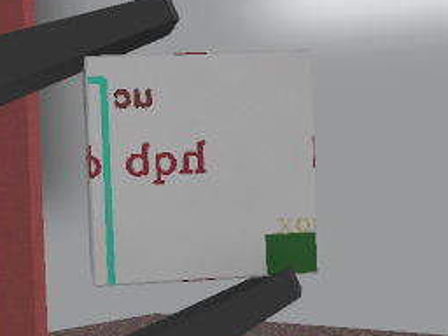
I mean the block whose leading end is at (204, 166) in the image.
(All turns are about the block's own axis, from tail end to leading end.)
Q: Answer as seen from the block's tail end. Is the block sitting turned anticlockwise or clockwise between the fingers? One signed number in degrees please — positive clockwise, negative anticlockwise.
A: -21

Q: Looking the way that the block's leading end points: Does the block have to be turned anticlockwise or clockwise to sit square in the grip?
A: Clockwise
